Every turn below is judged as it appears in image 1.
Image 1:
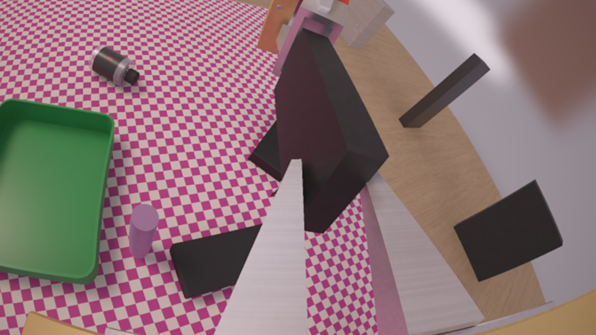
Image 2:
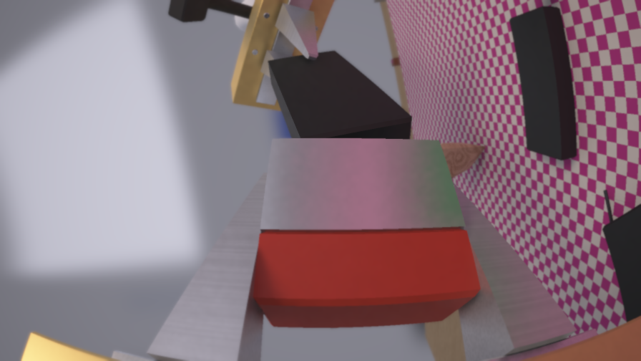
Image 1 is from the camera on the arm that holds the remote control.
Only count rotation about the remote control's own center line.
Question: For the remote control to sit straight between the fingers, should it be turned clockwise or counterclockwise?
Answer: Counterclockwise
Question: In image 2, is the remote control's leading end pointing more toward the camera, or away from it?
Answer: Toward
